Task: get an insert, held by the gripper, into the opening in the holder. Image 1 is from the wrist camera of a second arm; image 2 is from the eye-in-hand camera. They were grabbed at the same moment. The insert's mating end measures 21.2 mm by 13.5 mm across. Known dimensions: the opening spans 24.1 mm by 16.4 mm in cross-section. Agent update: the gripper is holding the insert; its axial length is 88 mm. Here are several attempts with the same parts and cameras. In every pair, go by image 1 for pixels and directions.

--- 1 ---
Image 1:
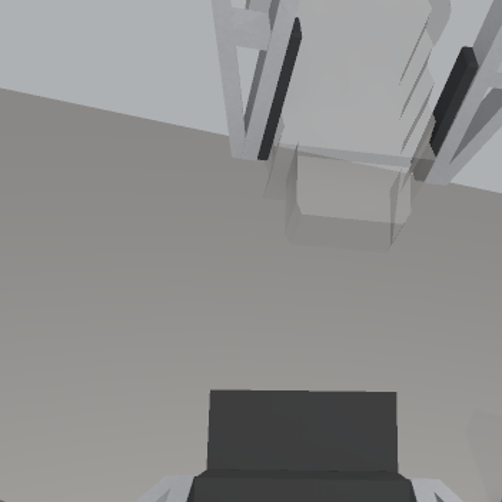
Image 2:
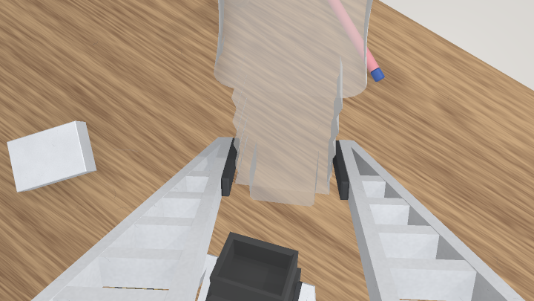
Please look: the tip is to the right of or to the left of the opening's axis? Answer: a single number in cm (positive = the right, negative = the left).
0.74
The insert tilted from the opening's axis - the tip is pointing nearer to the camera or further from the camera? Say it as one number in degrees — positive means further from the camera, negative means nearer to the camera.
-1
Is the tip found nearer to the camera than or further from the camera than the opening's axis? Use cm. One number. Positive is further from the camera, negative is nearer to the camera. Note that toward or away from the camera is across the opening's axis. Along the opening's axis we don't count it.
0.90
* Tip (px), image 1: (345, 234)
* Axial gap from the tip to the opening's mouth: 3.61 cm

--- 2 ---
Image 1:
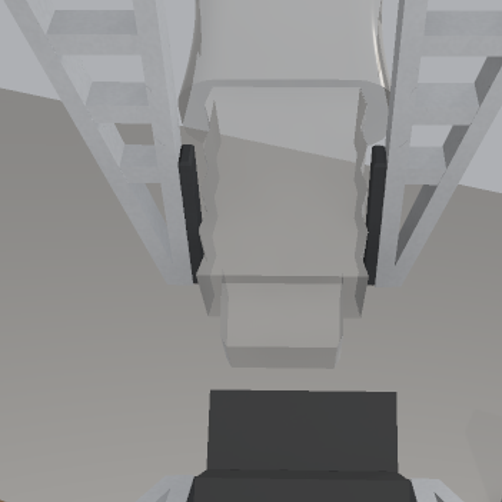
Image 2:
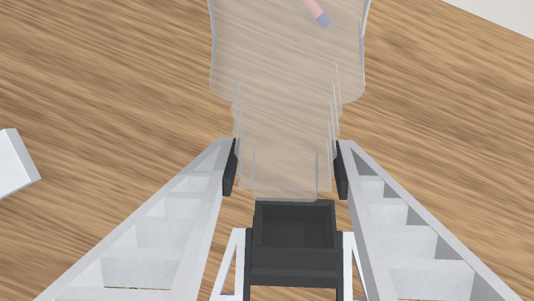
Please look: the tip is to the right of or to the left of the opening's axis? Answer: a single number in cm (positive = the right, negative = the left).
-0.37
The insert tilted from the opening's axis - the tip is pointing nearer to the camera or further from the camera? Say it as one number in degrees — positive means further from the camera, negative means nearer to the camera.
0
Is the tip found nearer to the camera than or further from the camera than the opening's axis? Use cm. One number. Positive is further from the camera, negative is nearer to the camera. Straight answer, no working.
0.74
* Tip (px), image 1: (282, 358)
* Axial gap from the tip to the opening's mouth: 1.11 cm

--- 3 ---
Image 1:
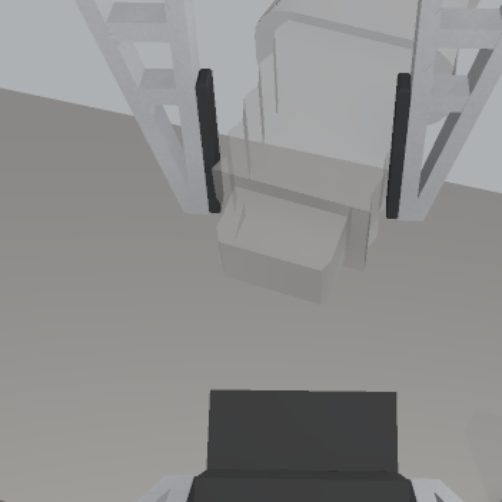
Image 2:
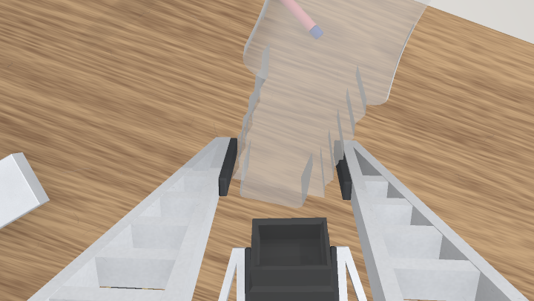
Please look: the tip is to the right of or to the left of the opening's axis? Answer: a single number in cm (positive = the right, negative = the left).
-0.60
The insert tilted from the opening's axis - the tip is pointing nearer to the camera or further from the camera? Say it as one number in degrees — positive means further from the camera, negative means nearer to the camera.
-6
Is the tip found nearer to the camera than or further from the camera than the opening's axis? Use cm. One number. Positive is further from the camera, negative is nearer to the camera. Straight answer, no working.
0.50
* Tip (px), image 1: (270, 273)
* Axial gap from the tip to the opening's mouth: 2.62 cm

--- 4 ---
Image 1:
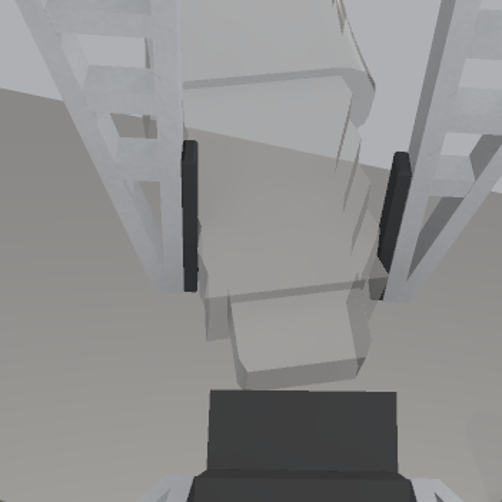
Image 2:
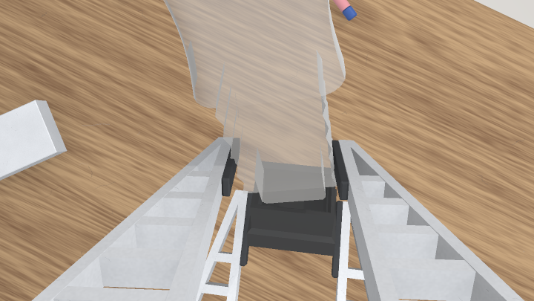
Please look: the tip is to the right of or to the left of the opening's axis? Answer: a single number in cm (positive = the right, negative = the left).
0.01
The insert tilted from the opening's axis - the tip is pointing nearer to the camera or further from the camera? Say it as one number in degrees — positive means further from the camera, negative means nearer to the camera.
1
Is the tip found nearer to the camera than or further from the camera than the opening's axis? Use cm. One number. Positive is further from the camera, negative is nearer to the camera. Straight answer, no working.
-0.34
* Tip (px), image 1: (303, 375)
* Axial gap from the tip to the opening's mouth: 0.46 cm

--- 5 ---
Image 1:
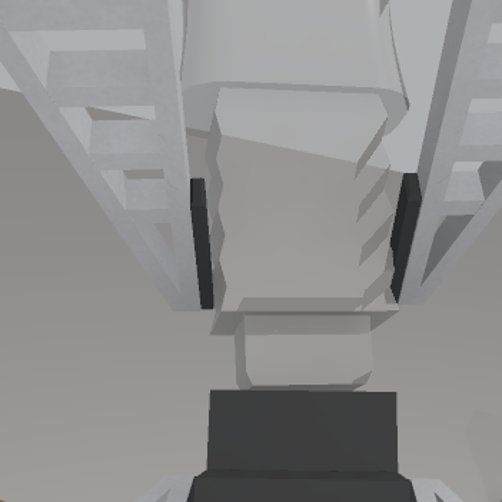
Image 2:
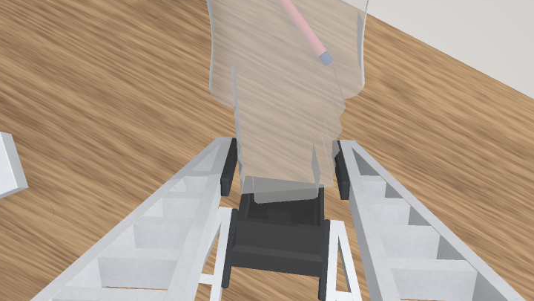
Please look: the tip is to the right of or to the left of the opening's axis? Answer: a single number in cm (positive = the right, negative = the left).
0.00
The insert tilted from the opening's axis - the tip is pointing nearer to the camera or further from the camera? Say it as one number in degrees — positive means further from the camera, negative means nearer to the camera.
9
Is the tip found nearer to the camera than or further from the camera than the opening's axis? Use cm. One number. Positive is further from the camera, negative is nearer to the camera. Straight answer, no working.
0.30
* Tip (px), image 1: (302, 389)
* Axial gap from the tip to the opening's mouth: 0.41 cm
